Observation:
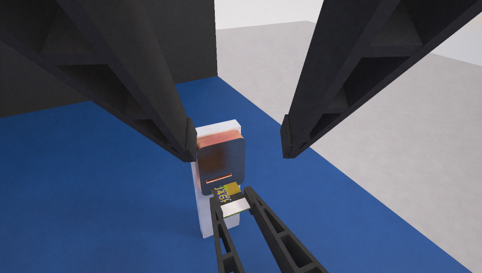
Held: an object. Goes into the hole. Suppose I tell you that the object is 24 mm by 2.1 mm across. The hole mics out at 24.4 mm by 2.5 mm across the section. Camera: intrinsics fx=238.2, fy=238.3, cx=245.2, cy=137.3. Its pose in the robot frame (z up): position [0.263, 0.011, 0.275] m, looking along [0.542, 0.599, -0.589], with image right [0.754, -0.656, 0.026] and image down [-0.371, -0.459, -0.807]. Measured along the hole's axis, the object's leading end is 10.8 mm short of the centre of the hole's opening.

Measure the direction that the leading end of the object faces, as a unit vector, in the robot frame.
[0.28, 0.96, 0.00]
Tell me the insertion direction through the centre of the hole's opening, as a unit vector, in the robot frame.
[0.28, 0.96, 0.00]
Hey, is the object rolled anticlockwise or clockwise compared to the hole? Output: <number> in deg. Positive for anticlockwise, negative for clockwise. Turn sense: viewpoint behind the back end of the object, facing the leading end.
0
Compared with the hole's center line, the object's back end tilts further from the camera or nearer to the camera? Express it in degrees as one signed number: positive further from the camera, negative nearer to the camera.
0
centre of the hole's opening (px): (219, 178)
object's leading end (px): (223, 186)
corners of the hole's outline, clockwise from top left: (207, 180), (231, 173), (231, 175), (207, 182)
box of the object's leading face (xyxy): [210, 181, 235, 190]
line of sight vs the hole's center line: 48°
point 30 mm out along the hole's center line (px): (231, 201)
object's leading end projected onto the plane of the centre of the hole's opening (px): (219, 178)
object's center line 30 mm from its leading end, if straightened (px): (236, 211)
